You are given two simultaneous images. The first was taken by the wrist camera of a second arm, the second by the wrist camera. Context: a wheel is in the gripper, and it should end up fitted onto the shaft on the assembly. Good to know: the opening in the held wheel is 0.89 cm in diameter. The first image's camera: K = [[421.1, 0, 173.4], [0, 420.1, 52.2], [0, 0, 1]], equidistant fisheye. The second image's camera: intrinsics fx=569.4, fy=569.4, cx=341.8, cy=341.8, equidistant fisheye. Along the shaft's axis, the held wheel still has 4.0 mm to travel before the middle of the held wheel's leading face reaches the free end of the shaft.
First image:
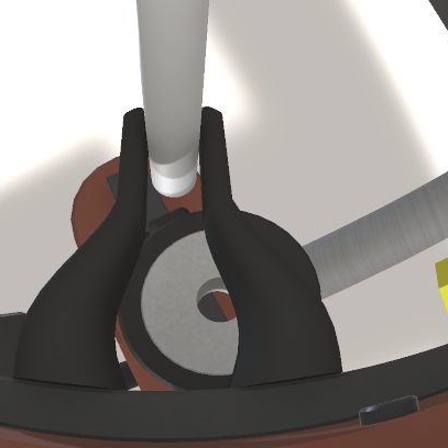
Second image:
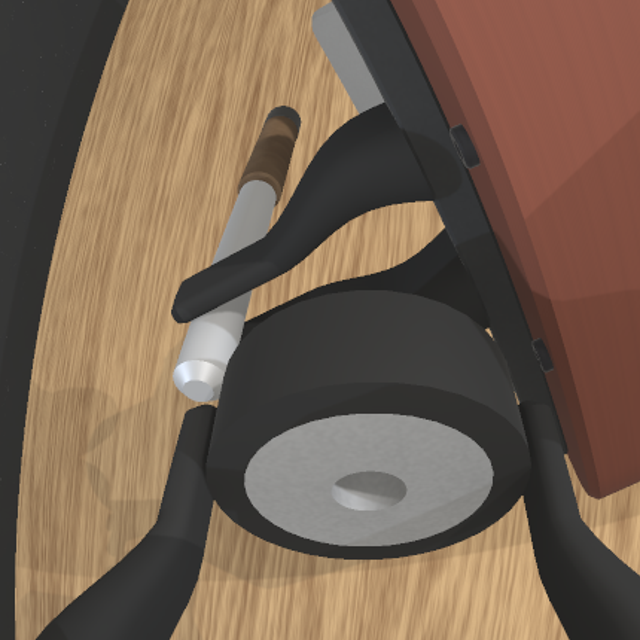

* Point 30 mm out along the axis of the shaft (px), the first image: (174, 231)
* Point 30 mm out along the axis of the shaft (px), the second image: (151, 577)
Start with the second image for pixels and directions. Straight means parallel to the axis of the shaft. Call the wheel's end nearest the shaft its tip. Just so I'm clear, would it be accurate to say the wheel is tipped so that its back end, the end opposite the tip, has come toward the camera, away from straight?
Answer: No
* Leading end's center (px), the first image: (220, 299)
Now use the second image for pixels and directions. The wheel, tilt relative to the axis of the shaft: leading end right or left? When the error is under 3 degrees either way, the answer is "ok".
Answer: ok
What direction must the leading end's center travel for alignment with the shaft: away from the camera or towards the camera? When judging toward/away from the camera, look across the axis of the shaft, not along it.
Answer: Away
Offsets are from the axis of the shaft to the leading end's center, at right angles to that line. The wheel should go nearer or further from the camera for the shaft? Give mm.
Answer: Further, 8 mm.
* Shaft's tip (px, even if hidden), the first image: (174, 181)
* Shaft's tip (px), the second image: (198, 391)
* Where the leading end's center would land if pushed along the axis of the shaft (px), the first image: (222, 295)
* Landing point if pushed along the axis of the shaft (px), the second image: (366, 378)
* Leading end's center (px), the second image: (366, 399)
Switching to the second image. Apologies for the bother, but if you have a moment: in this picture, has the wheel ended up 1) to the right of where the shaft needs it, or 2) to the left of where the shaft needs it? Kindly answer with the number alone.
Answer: 1
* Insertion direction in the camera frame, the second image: [0.02, -0.66, 0.75]
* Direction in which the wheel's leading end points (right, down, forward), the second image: [0.01, -0.68, 0.73]
